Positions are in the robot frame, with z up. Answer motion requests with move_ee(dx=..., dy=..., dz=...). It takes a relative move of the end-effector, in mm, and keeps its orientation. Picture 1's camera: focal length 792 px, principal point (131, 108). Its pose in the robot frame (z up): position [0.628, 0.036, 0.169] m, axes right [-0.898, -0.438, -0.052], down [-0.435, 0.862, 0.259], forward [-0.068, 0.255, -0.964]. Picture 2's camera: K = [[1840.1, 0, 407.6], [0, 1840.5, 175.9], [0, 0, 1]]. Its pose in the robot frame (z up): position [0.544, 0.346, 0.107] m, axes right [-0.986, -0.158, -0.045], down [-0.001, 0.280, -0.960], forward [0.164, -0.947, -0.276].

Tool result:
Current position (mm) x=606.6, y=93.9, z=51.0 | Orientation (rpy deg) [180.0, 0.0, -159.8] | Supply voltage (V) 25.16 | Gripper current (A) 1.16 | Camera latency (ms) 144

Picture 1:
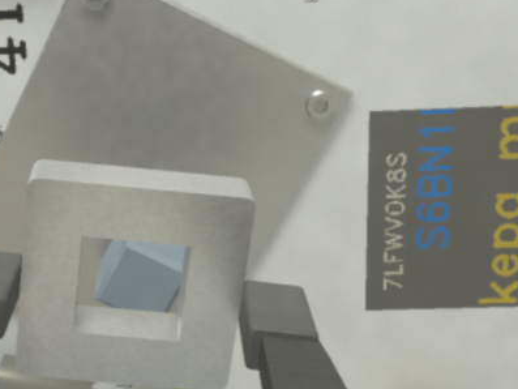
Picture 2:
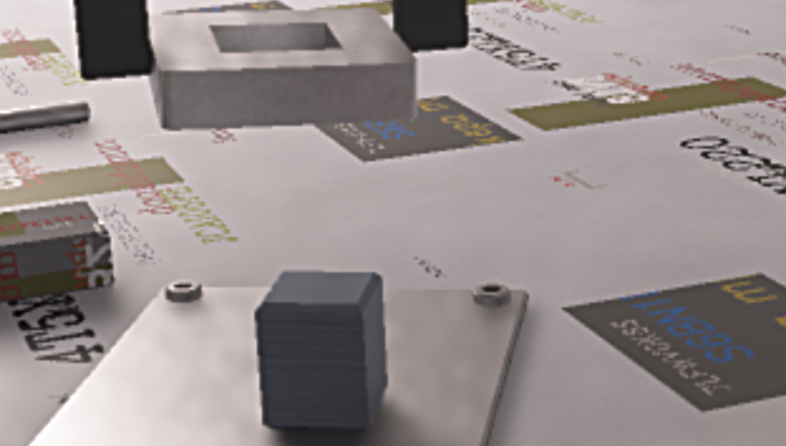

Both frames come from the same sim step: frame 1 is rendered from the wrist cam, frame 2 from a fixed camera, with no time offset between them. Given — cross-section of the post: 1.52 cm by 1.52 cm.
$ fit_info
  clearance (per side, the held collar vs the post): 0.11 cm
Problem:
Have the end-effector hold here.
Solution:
move_ee(dx=0.0, dy=0.0, dz=0.0)
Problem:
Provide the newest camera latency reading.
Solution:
144 ms
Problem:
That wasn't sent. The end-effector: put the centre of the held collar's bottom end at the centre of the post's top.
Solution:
move_ee(dx=-8.1, dy=14.8, dz=-24.4)
